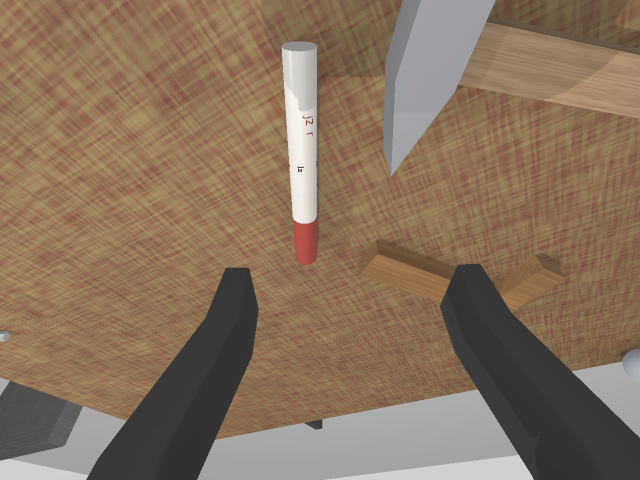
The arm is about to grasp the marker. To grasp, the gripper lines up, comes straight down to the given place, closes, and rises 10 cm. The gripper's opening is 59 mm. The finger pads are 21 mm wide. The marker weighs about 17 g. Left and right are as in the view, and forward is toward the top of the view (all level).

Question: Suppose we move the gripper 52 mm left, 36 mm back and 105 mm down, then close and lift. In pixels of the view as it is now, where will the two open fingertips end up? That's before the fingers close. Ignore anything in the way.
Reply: (198, 186) and (295, 185)

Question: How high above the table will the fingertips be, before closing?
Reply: 9 mm

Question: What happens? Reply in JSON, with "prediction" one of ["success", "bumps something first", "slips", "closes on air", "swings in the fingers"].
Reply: {"prediction": "bumps something first"}

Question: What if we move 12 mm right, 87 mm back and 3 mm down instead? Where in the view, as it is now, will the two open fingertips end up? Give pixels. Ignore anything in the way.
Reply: (303, 393) and (422, 391)

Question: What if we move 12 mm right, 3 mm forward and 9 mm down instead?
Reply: (295, 260) and (480, 258)

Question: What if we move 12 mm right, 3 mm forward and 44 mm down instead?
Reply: (298, 194) and (448, 192)

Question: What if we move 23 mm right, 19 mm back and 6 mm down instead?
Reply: (328, 309) and (492, 306)
